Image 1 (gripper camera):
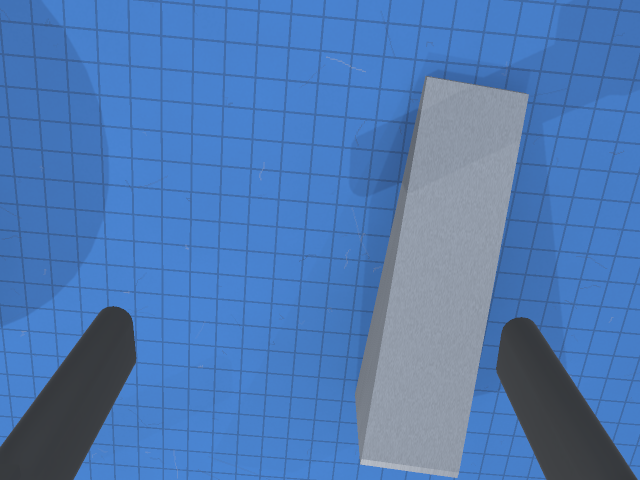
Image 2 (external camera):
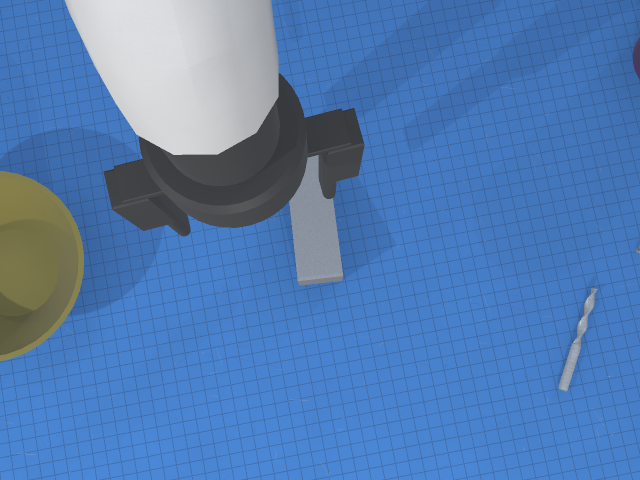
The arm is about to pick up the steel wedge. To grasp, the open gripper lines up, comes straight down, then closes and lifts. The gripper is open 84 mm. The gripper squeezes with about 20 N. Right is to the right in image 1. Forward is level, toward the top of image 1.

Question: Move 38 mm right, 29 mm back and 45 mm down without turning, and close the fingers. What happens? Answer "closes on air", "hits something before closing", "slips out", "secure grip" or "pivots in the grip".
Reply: secure grip
